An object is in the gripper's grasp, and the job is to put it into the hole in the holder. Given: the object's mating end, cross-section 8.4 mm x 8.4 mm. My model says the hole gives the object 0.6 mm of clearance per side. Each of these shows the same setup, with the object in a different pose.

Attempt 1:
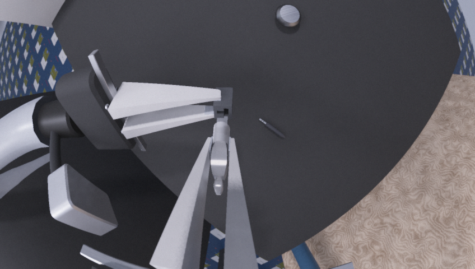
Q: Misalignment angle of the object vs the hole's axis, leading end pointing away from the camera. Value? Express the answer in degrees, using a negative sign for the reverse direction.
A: -11
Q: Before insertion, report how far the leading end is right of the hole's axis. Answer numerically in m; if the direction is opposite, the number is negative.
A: 0.0003
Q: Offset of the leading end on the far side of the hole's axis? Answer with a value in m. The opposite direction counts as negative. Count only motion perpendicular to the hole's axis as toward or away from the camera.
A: -0.0003
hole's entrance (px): (222, 112)
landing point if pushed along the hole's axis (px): (223, 112)

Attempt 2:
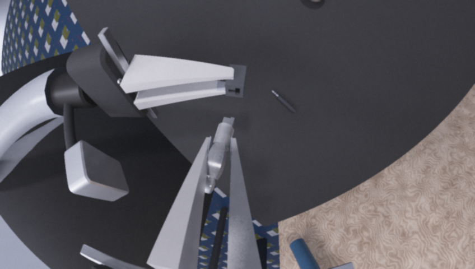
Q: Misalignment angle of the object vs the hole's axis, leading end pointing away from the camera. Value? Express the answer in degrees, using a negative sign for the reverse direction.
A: -3
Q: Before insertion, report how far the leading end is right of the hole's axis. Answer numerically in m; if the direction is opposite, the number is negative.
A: -0.0001
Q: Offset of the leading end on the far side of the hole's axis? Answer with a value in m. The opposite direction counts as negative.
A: 0.0044
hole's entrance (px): (234, 91)
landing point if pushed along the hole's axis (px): (233, 94)

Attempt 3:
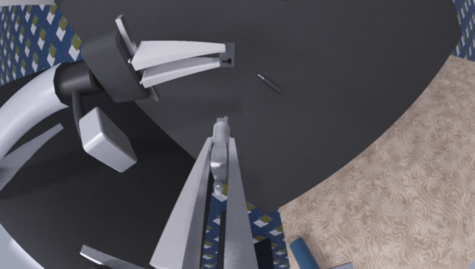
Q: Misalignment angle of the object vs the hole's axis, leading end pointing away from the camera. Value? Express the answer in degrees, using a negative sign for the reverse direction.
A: 0
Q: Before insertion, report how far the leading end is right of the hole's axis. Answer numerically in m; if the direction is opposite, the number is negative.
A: 0.0000
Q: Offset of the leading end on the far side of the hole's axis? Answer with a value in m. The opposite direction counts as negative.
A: 0.0000
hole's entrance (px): (226, 61)
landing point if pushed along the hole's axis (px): (226, 61)
